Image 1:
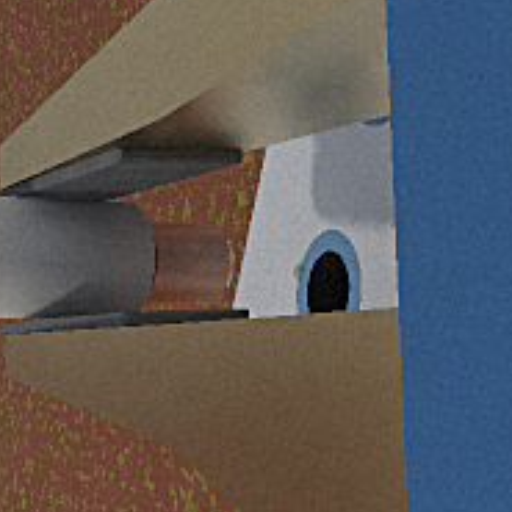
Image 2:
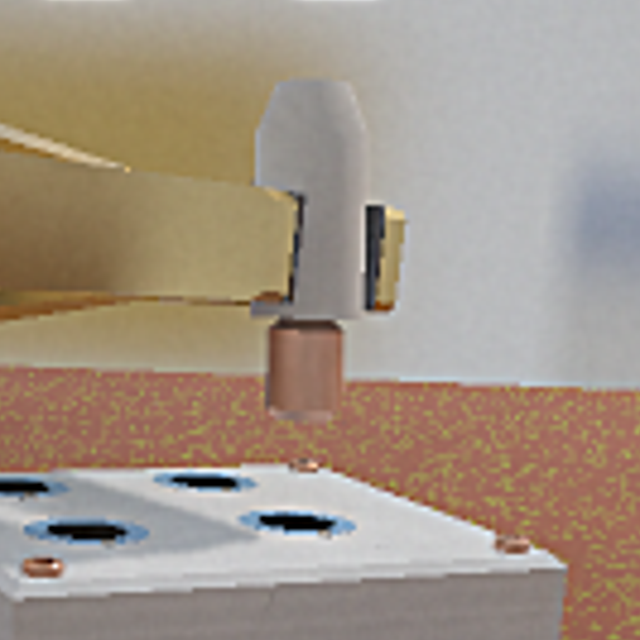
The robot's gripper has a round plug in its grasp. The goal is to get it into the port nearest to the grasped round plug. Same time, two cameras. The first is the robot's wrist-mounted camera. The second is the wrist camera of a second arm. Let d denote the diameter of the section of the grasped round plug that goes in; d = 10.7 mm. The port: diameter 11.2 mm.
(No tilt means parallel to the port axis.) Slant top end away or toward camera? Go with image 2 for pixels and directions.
toward

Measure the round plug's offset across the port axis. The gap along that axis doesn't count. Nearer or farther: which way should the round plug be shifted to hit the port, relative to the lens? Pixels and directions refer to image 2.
Farther

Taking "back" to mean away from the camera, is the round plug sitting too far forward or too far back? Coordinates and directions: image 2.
too far forward

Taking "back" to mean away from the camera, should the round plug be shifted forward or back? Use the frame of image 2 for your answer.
back

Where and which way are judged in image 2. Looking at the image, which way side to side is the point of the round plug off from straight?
Right

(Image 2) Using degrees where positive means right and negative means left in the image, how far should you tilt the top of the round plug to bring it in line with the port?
2°

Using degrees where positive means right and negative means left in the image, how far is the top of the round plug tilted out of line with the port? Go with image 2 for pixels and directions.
-2°
